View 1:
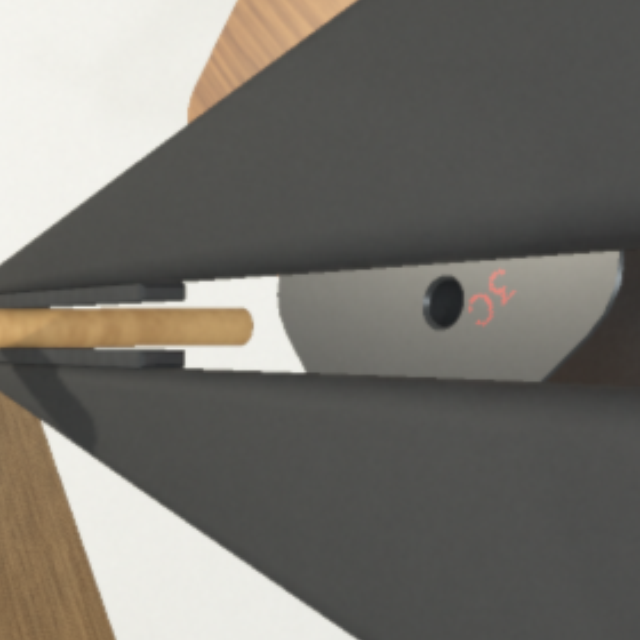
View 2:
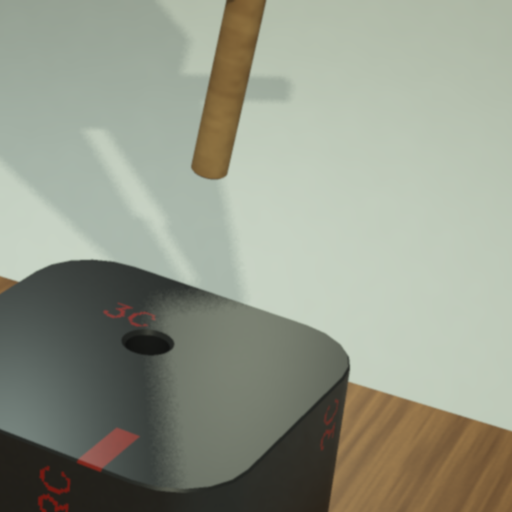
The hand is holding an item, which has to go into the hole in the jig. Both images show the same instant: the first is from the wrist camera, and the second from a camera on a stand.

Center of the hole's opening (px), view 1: (442, 302)
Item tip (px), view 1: (244, 326)
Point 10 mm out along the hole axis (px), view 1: (379, 297)
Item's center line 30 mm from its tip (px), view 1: (18, 328)
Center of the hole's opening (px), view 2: (147, 342)
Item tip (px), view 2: (208, 171)
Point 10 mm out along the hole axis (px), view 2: (154, 276)
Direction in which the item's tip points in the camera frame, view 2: [-0.23, 0.85, 0.48]
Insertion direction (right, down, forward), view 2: [-0.13, 0.89, 0.44]
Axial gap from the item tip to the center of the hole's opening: 26.8 mm
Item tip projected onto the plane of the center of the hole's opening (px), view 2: (189, 352)
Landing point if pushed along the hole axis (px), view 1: (418, 340)

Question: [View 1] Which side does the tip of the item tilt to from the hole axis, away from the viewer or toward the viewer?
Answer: Toward

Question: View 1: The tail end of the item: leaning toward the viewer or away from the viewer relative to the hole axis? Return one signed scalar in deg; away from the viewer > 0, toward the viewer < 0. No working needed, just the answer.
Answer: +5.0

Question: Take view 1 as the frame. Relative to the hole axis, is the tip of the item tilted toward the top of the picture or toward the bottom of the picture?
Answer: Up

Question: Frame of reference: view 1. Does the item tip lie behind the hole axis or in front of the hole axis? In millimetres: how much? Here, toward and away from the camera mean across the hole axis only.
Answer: Behind, 3.2 mm

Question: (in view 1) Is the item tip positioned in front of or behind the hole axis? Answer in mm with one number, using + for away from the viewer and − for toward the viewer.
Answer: +3.2
